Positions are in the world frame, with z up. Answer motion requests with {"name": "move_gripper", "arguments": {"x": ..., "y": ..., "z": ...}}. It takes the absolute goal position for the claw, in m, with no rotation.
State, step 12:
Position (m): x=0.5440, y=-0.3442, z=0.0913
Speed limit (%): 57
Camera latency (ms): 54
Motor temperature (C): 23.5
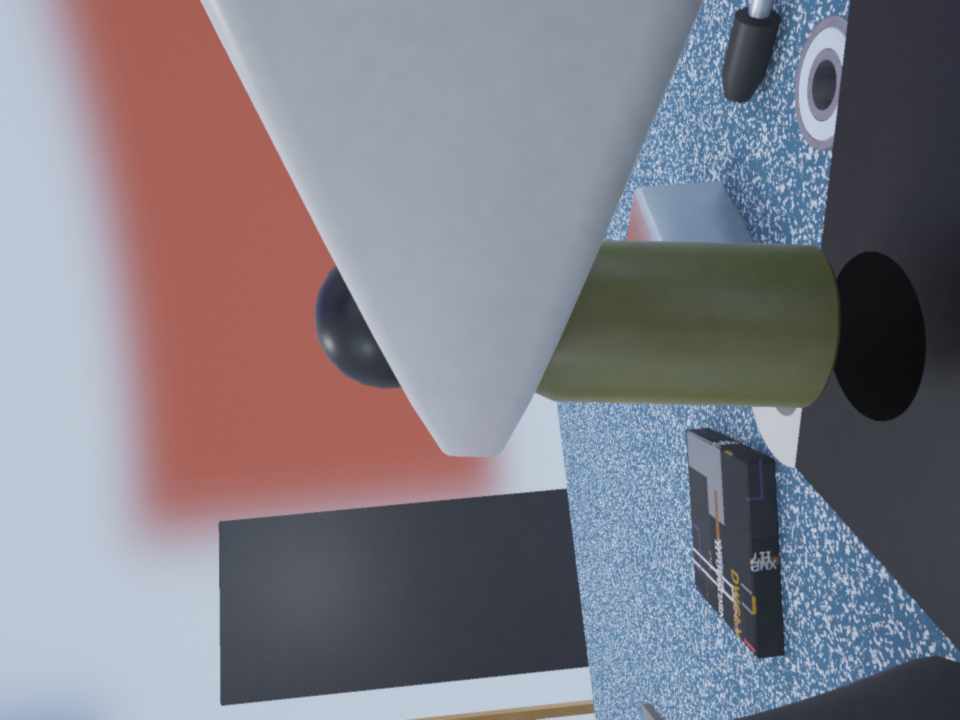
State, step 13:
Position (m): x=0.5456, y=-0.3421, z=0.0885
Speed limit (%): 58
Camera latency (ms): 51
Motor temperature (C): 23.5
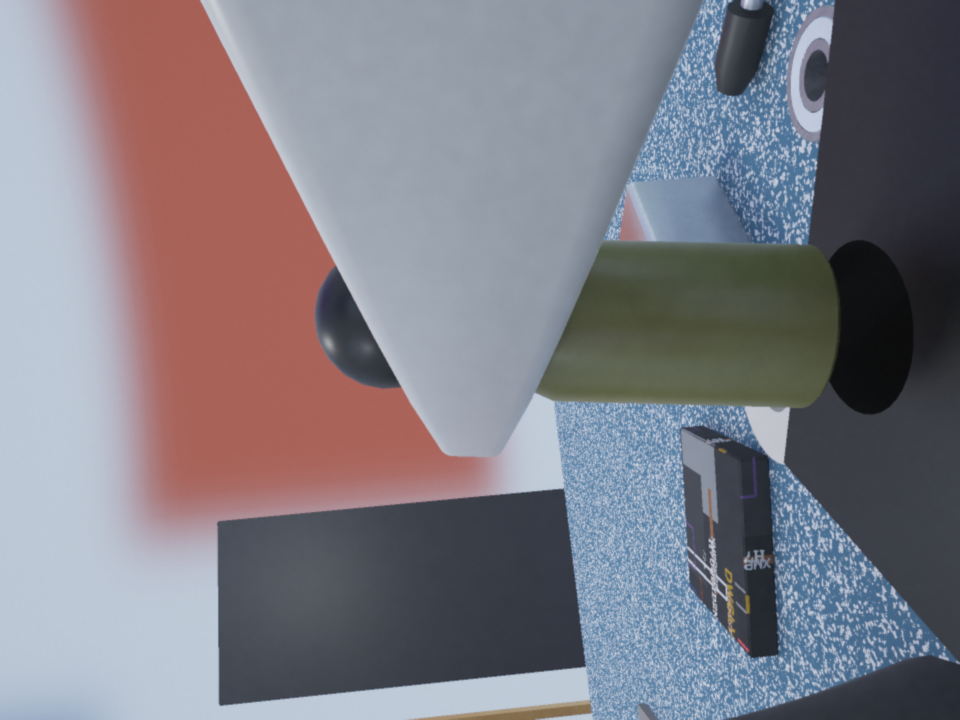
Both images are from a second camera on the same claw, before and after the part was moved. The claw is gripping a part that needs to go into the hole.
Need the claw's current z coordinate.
0.0885

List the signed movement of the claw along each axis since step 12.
x=0.0016, y=0.0021, z=-0.0028

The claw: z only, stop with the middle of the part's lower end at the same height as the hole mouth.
{"name": "move_gripper", "arguments": {"x": 0.5456, "y": -0.3421, "z": 0.0800}}
